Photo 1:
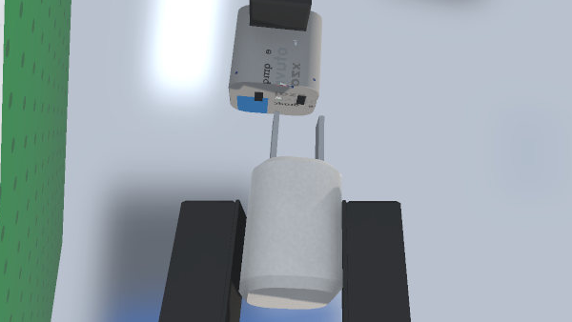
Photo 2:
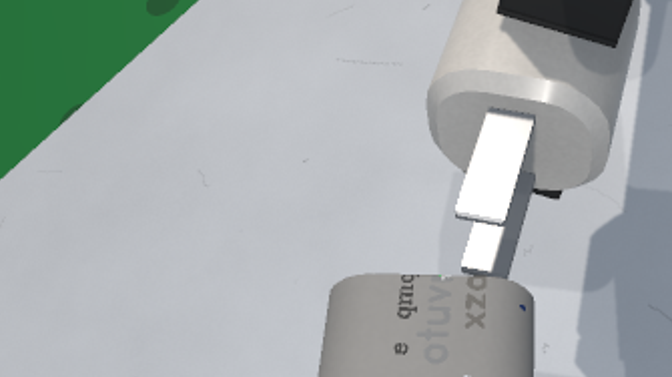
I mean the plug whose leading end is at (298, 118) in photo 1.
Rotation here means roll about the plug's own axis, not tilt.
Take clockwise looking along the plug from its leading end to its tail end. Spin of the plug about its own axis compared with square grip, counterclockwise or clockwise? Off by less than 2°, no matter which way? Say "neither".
counterclockwise
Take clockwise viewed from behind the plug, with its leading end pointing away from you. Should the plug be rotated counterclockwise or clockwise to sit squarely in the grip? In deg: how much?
counterclockwise, 11°
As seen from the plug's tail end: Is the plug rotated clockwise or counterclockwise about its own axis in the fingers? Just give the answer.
clockwise
